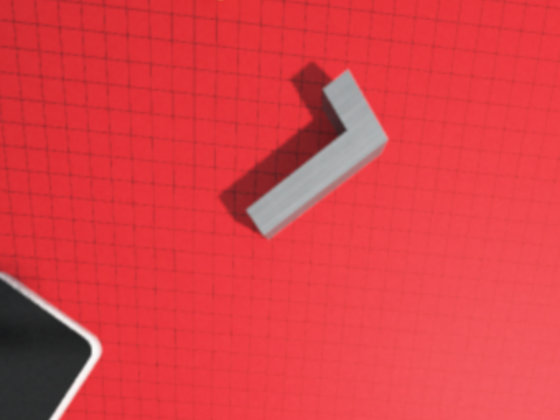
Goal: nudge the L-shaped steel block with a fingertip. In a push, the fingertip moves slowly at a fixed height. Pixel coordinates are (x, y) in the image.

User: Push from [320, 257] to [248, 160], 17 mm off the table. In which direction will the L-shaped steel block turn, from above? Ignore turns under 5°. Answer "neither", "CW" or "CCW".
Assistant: CW
